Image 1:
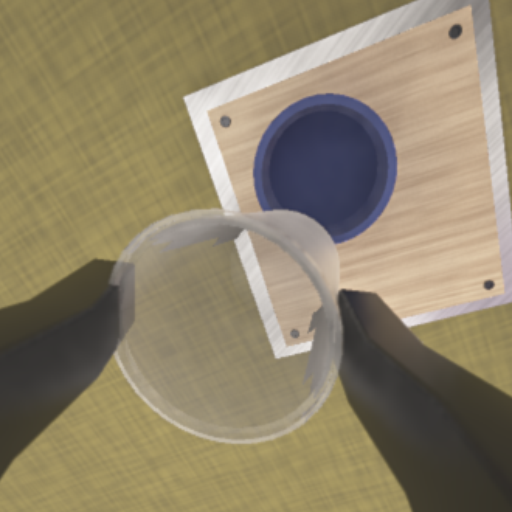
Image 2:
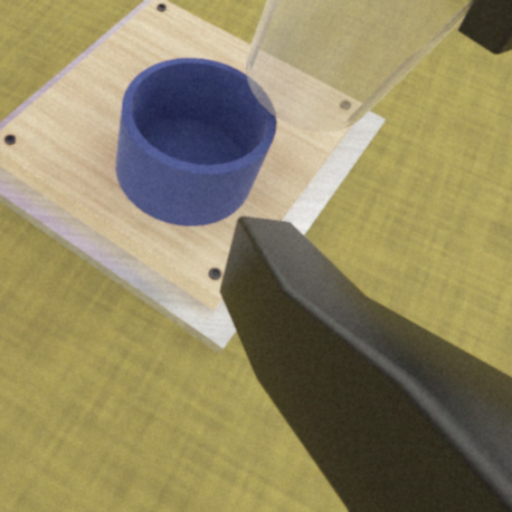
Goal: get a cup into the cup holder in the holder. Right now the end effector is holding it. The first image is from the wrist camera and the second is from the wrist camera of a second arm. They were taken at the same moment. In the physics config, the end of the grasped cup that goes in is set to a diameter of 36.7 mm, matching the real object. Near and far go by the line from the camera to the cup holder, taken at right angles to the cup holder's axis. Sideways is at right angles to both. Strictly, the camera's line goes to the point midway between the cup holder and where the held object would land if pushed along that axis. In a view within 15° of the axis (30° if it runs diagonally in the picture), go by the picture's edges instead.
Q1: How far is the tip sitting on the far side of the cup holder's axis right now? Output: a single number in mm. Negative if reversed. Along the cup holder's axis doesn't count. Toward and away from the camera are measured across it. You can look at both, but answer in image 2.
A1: 16.6
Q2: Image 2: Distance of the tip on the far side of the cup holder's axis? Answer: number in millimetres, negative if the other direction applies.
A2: 16.6
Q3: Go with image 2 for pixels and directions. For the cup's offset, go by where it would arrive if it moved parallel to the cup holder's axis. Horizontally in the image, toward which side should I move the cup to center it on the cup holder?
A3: The left.
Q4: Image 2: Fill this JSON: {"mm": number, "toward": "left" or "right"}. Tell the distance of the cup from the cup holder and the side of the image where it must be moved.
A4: {"mm": 25.4, "toward": "left"}
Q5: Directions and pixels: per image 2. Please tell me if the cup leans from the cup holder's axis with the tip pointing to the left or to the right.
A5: left
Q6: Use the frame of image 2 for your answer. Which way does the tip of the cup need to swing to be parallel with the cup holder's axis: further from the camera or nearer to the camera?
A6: nearer
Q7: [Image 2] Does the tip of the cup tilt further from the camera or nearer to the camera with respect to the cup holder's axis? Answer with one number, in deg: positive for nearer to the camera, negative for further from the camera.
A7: -6
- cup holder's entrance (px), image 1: [323, 175]
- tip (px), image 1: [282, 269]
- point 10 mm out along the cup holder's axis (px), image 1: [324, 177]
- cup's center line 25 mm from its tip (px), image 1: [262, 290]
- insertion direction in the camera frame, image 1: [0.11, -0.40, 0.91]
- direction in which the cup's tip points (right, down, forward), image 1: [0.25, -0.35, 0.90]
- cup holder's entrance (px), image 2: [199, 110]
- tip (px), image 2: [310, 76]
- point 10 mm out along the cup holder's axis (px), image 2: [206, 84]
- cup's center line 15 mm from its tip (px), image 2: [335, 37]
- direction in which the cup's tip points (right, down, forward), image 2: [-0.10, 0.36, 0.93]
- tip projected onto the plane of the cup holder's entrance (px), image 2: [299, 99]
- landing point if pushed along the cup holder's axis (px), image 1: [284, 262]
